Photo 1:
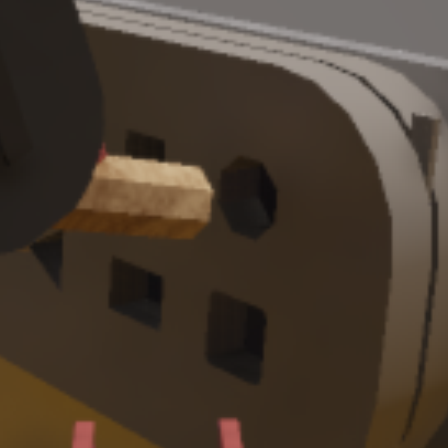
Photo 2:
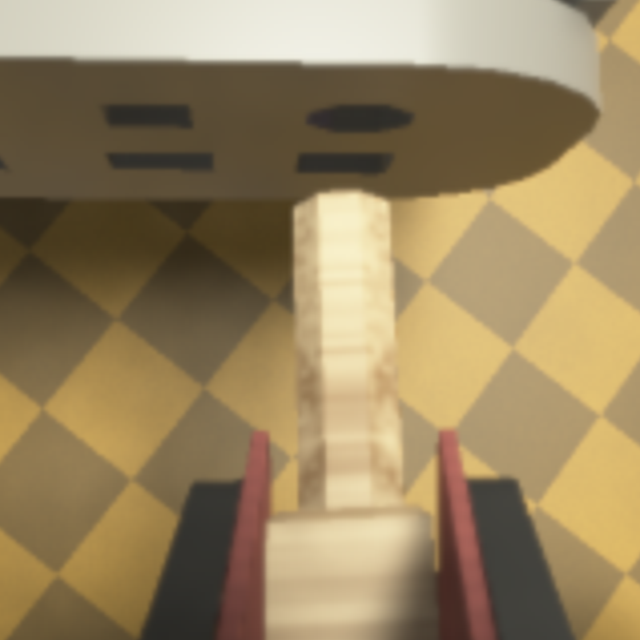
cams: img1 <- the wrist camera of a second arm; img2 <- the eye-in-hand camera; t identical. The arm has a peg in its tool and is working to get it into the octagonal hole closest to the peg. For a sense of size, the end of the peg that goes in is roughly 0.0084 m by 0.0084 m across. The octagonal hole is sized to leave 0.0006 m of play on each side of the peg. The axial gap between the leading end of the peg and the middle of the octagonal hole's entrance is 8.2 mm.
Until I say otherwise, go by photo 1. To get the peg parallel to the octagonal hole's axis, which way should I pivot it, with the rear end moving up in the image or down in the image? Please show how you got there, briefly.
Tip at x=187, y=202
10 mm back along its center line: x=126, y=196
If it were straight, that would be at x=123, y=213
The difference has a component of 16.9 px up in the image
At about 8.95 px/mm, that's 16.9 / 8.95 = 1.9 mm
Its rear end leans asin(1.9 / 10) = 11° that way, so its tip points down in the image
=> Down
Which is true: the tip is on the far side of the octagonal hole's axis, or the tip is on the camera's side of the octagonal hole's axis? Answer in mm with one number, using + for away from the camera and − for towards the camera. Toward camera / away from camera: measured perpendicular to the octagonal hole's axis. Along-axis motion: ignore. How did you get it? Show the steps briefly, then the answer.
Photo 1: tip at x=187, y=202, octagonal hole at x=246, y=197
Photo 2: tip at x=341, y=208, octagonal hole at x=360, y=119
Let g be the gap along the axis, d the offset away from photo 1's camera, and s the offset downward in photo 1
s ≈ -0.6 mm
In photo 1 it looks 7.0 mm out along the axis: 0.71 g + 0.71 d = 7.0
In photo 2 it looks -1.7 mm across the axis (right is positive): -0.97 d + 0.26 s = -1.7
Solving: g = 8.3 mm, d = 1.6 mm
=> 1.6
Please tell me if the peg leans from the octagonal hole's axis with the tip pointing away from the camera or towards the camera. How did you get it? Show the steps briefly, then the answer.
Tip at x=187, y=202
10 mm back along its center line: x=126, y=196
If it were straight, that would be at x=123, y=213
The difference has a component of 4.4 px towards the camera
At about 5.65 px/mm, that's 4.4 / 5.65 = 0.8 mm
Its rear end leans asin(0.8 / 10) = 5° that way, so its tip points away from the camera
=> Away
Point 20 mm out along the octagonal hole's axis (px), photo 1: x=121, y=219
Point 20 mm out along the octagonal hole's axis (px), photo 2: x=362, y=339
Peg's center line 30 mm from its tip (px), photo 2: x=354, y=554
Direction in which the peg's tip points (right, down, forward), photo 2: [-0.04, -0.92, 0.38]
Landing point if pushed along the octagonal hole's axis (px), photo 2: x=341, y=118
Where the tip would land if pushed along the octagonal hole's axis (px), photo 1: x=236, y=194
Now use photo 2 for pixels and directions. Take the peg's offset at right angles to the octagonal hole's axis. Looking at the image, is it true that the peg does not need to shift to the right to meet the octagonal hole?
No
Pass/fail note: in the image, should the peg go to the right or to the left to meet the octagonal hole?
To the right
